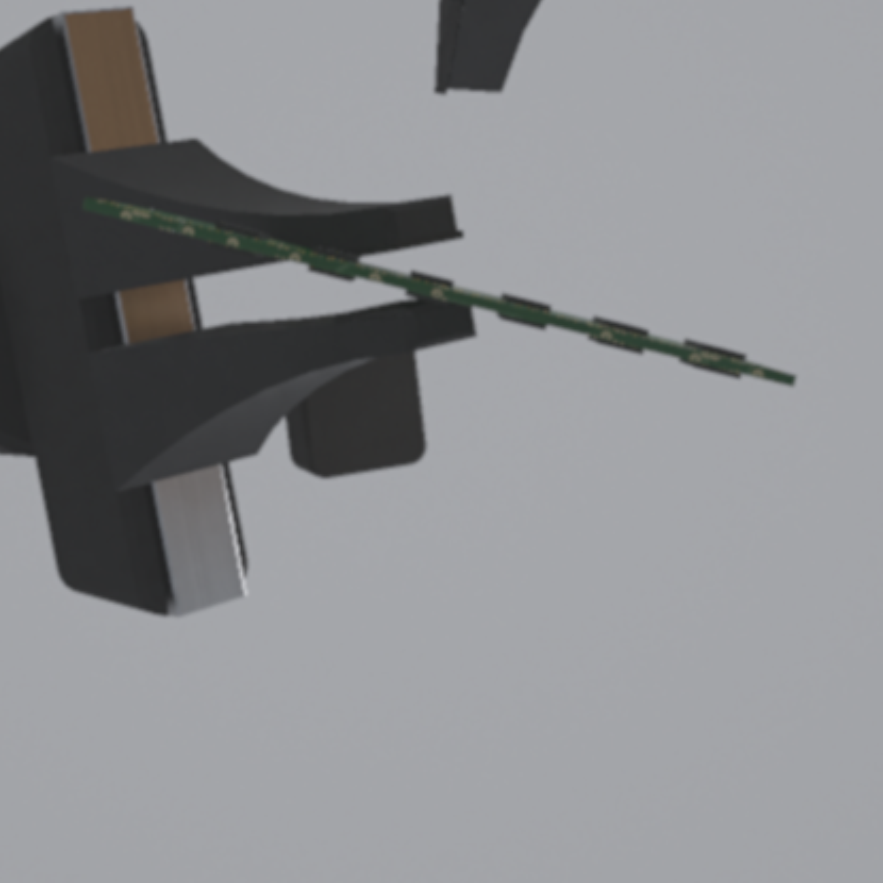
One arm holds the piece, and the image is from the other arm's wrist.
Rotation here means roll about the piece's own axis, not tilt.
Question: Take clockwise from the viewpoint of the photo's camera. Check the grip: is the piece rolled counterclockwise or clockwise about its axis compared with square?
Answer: clockwise

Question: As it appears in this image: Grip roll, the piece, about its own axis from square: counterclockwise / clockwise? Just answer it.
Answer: clockwise

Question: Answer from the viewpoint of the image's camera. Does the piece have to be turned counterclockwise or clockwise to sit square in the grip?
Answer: counterclockwise
